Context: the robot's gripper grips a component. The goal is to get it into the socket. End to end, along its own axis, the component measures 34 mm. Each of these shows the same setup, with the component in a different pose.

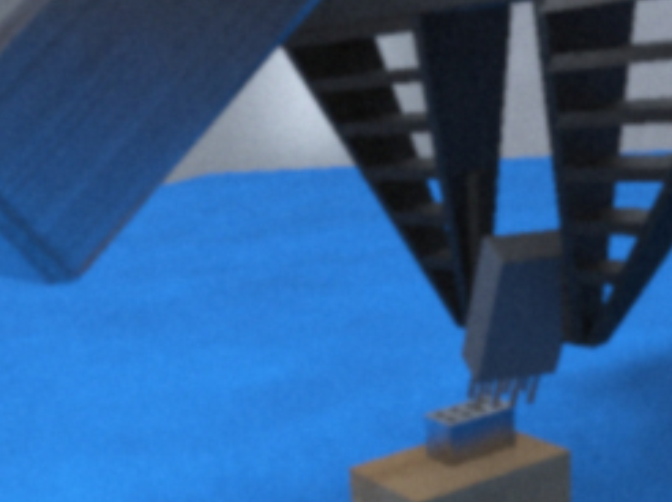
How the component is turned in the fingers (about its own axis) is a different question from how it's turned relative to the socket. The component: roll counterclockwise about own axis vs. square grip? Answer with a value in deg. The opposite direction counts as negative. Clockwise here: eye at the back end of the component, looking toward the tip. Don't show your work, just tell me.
-29.6
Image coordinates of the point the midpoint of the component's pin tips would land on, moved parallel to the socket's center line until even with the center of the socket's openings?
(499, 406)

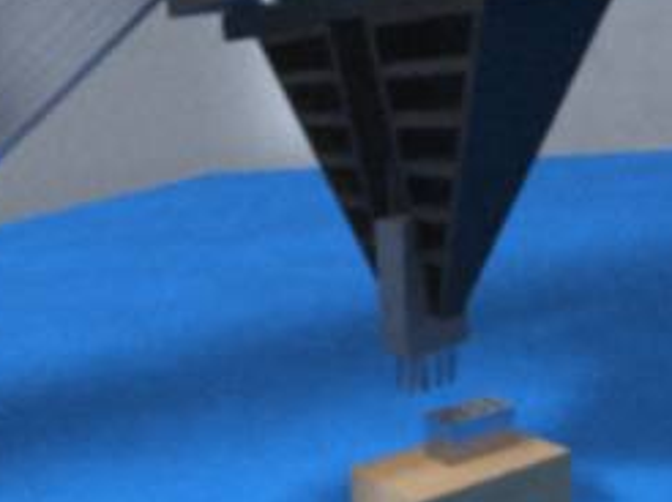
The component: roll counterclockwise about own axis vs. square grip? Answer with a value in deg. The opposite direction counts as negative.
8.9
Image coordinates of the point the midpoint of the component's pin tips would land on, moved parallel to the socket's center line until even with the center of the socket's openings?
(426, 392)

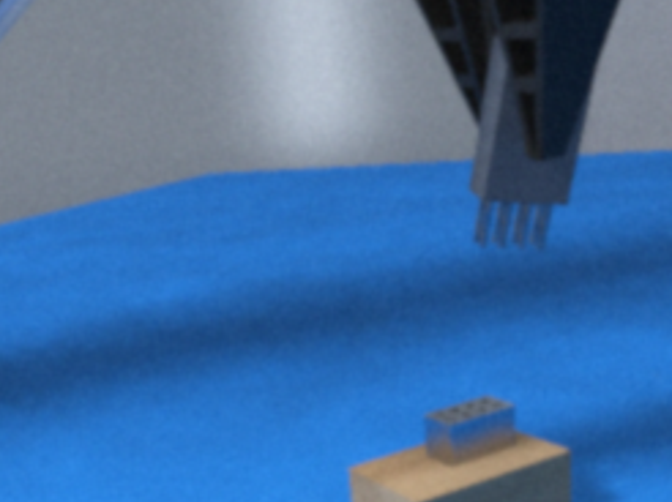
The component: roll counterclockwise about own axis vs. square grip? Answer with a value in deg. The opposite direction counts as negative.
-2.9
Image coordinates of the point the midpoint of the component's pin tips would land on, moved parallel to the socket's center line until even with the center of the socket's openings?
(512, 404)

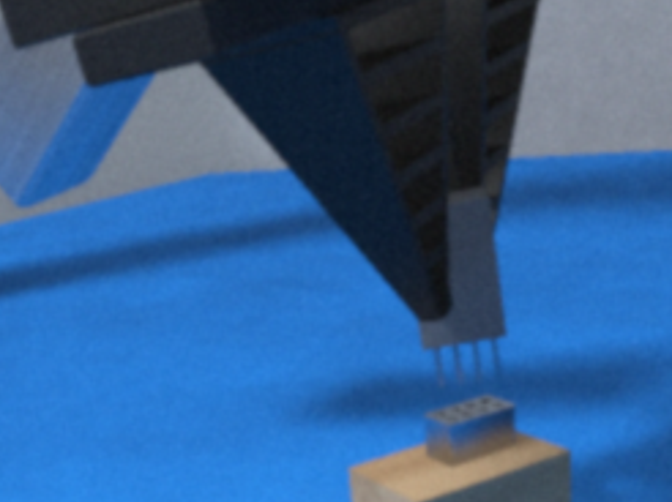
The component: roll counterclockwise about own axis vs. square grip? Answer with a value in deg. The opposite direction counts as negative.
23.6
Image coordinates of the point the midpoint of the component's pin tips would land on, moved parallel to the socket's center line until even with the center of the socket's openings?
(471, 406)

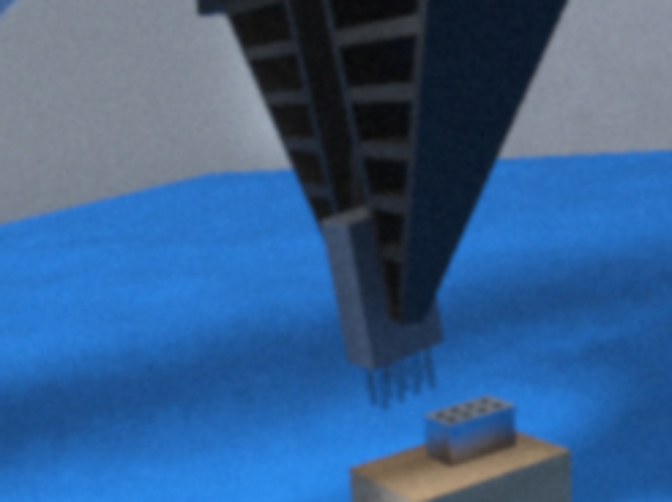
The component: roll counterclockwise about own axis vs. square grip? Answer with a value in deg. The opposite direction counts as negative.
10.5
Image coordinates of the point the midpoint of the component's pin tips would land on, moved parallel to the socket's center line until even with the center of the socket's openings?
(405, 430)

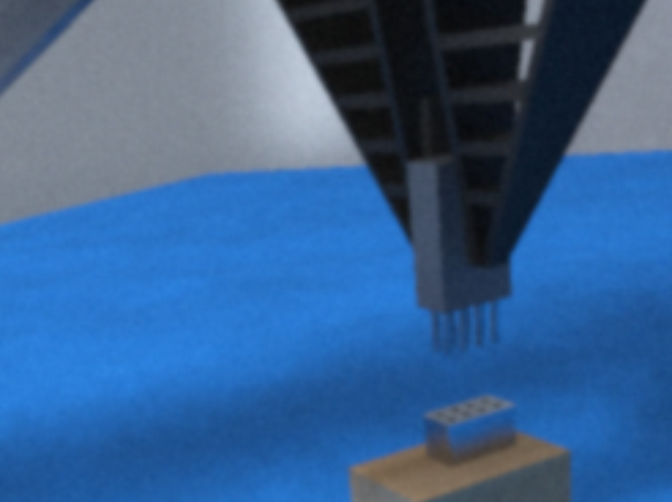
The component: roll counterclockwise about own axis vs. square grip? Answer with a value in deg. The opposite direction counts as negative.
0.0
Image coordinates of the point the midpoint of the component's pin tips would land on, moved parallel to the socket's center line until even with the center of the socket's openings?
(469, 409)
